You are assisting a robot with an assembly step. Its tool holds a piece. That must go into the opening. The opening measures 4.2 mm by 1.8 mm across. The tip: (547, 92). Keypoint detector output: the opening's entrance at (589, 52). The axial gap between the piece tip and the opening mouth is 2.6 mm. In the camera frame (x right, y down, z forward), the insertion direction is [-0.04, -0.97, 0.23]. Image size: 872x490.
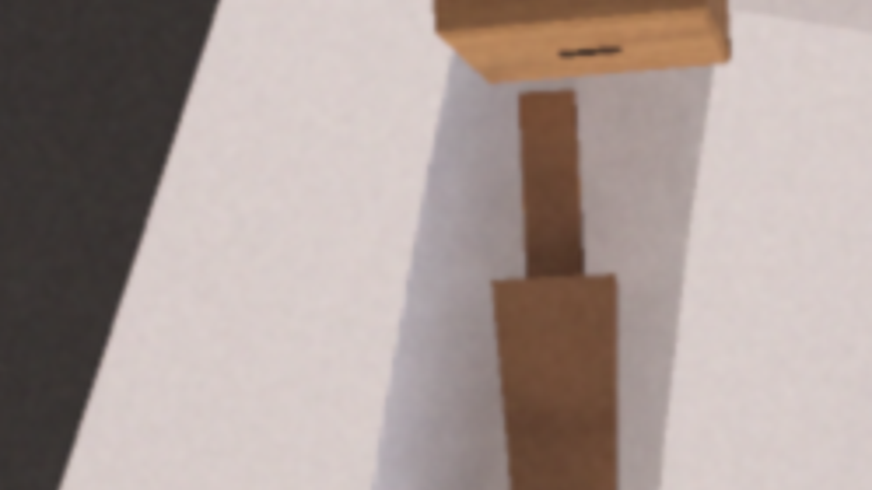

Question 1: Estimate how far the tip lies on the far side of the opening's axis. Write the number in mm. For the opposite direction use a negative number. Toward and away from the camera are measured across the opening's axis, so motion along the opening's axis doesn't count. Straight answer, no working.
0.3
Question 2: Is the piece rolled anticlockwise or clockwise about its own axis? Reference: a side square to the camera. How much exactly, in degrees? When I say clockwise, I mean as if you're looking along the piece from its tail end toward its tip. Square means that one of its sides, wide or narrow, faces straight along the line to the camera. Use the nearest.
Can't tell exactly from this view: probably between 19° clockwise and 9° anticlockwise. I'd look again from closer, or from another side.
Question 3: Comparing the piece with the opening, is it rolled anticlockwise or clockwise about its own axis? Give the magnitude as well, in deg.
Unclear from this view: somewhere between 32° clockwise and 3° clockwise. A closer look or another angle would help.
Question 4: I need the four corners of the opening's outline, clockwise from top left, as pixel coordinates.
(556, 51), (618, 46), (622, 52), (561, 57)
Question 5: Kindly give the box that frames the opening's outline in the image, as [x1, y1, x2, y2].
[556, 46, 622, 57]
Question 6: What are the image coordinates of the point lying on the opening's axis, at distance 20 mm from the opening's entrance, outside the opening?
(605, 355)
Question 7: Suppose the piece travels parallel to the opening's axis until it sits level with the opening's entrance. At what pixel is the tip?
(545, 55)
